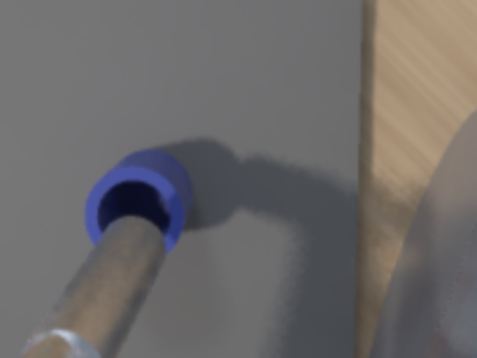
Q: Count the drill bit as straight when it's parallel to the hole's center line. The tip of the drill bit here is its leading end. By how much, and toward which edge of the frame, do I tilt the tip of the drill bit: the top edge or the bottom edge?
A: 7° toward the bottom edge

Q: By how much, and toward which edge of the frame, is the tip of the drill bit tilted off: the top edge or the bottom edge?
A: 7° toward the top edge

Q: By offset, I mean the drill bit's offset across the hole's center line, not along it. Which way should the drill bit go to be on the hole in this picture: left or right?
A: left

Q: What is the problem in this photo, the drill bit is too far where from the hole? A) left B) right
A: B

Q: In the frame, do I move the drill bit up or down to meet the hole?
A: up

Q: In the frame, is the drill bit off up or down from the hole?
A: down

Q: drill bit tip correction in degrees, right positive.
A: -5

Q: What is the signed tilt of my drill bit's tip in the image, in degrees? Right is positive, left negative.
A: 5°

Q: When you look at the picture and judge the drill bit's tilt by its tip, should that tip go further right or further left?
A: The tip should go further left.
